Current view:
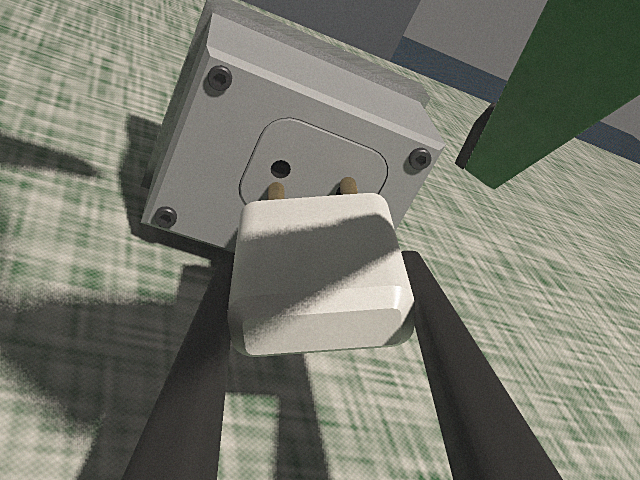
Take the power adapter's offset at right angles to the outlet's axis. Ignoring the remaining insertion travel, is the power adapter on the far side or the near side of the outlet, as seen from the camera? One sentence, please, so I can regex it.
It is on the far side.

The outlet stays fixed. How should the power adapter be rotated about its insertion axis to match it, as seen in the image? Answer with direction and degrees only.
clockwise 28 degrees

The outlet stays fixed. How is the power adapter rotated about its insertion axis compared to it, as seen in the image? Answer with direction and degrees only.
counterclockwise 28 degrees

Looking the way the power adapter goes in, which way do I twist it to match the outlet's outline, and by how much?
Clockwise, 28°

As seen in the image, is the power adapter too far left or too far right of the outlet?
Too far left

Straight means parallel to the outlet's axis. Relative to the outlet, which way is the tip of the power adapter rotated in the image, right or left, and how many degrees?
Right, 2 degrees

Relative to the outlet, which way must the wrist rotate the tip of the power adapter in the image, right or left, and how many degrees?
Left, 2 degrees

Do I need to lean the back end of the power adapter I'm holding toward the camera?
No.
